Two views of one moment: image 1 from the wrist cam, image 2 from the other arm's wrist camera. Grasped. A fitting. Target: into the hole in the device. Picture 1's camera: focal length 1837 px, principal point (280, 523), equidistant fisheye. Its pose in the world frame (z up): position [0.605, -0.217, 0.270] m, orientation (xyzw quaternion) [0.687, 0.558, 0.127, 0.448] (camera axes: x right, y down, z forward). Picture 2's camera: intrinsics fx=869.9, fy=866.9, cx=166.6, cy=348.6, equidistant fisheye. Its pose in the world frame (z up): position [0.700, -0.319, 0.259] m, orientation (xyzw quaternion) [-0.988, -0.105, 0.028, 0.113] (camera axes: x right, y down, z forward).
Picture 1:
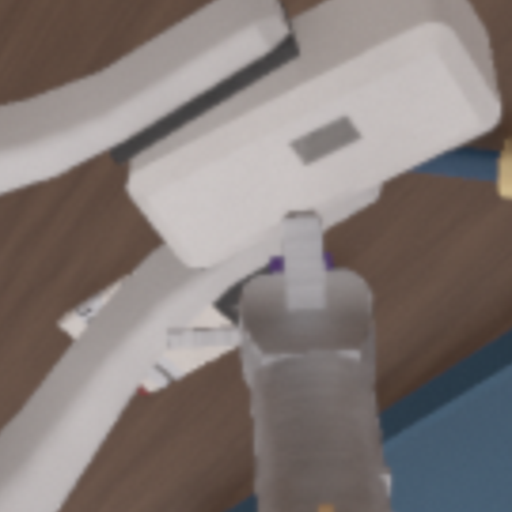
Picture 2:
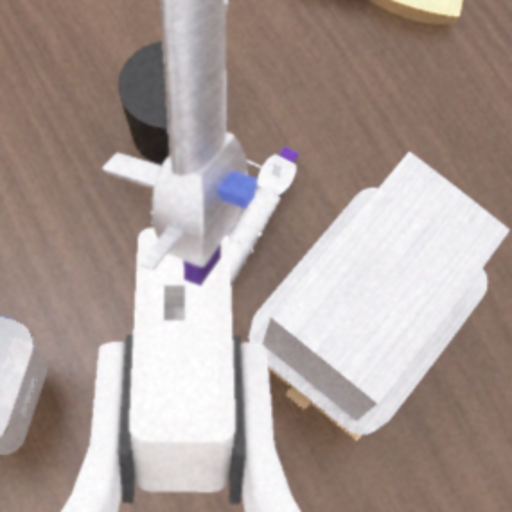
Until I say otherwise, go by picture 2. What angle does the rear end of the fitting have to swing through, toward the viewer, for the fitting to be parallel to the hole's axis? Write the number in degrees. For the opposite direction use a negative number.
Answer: +5
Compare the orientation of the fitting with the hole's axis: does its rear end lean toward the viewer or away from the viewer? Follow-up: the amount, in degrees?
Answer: Away, 5°
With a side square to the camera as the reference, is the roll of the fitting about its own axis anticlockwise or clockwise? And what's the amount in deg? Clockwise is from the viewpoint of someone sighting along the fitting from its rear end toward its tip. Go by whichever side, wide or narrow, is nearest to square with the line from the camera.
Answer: Clockwise, 29°
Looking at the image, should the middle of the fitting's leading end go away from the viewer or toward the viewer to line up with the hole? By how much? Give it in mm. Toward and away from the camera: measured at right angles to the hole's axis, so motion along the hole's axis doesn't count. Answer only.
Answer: Away, 4 mm
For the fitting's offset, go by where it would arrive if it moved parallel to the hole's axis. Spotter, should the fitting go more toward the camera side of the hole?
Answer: No
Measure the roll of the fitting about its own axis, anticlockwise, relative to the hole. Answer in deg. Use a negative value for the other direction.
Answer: -28
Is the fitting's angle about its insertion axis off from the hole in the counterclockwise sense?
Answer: No.
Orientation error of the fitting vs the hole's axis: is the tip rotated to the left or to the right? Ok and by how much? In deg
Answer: Right, 2°
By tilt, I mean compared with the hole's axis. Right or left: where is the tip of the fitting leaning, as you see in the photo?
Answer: right
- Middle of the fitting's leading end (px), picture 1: (300, 265)
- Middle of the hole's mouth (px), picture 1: (325, 140)
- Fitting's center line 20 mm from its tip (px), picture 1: (313, 396)
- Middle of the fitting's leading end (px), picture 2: (203, 269)
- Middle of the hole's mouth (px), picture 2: (174, 302)
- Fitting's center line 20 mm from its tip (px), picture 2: (198, 125)
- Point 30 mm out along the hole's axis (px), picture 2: (172, 122)
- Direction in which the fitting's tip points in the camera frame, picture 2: [0.05, 0.63, 0.77]
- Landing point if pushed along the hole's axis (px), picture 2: (200, 331)
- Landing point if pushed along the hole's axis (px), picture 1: (301, 189)
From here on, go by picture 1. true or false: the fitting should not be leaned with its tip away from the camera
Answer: true
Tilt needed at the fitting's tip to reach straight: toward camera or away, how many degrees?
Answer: Toward, 5°
